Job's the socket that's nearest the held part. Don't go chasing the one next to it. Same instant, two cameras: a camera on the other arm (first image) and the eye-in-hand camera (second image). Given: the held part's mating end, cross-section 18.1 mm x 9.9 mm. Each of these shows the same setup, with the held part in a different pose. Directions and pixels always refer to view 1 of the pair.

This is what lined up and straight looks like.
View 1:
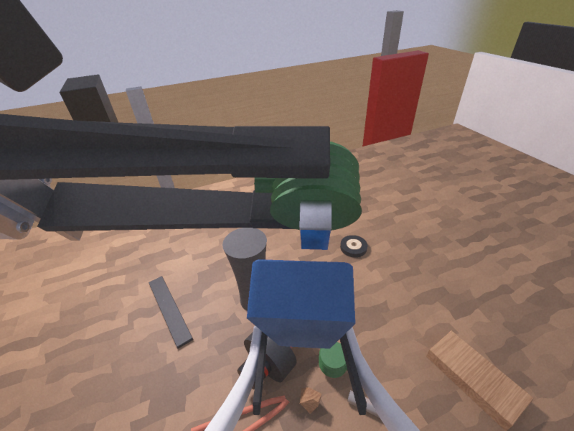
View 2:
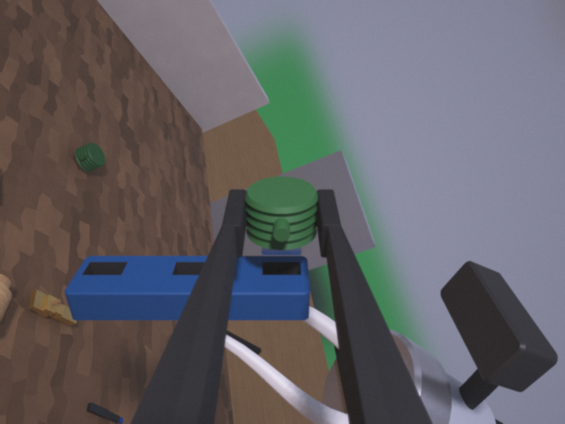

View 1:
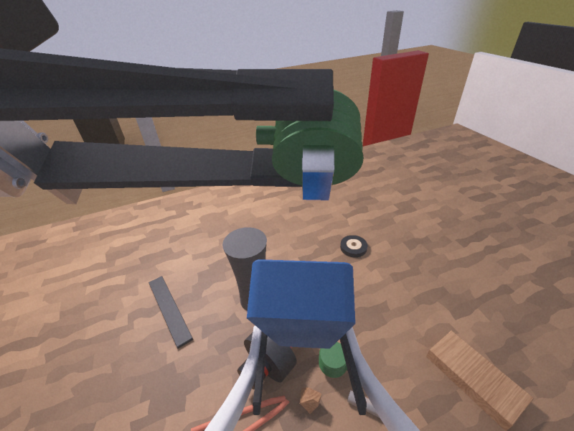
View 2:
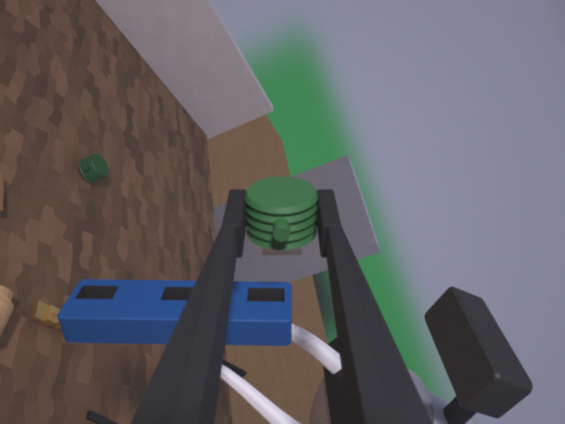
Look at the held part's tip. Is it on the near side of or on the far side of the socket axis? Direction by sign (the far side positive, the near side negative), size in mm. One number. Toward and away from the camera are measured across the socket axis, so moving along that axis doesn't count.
-7.9
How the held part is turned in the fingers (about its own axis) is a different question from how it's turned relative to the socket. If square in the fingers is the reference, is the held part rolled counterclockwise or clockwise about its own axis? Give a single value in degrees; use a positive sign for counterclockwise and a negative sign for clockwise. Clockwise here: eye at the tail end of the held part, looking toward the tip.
0.0
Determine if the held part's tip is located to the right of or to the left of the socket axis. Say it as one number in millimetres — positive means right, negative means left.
0.4
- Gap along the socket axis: 27.3 mm

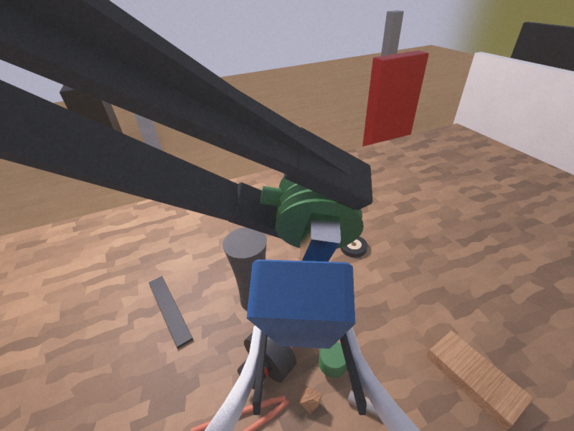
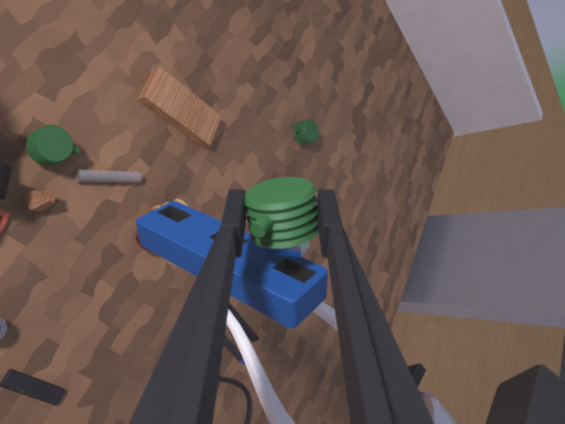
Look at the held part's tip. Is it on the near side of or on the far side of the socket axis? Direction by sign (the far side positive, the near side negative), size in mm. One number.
4.9
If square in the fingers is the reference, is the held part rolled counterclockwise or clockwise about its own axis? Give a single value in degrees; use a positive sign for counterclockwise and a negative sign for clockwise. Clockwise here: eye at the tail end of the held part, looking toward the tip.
-25.9
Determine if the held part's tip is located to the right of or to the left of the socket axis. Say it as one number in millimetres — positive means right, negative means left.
1.4
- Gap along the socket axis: 8.3 mm

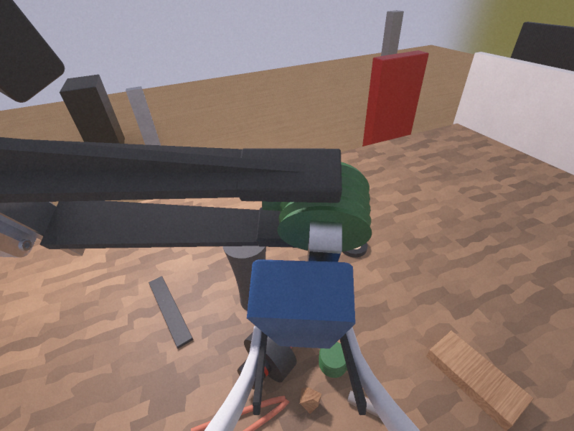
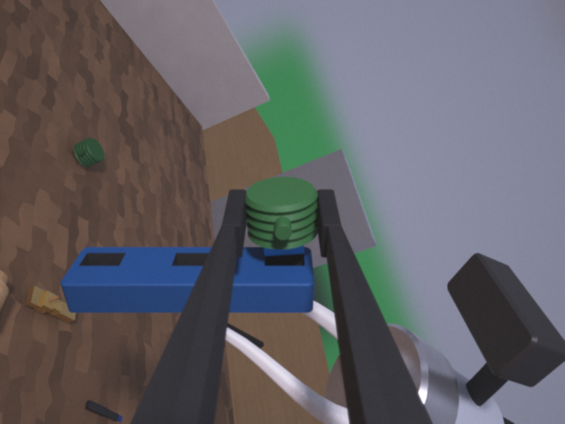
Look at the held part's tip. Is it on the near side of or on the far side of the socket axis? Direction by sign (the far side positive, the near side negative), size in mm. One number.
0.4
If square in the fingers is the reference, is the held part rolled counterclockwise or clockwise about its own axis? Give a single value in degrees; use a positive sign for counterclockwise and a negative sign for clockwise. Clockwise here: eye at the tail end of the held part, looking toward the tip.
2.0
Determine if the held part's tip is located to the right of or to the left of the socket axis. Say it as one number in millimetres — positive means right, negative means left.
2.7
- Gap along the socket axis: 3.7 mm
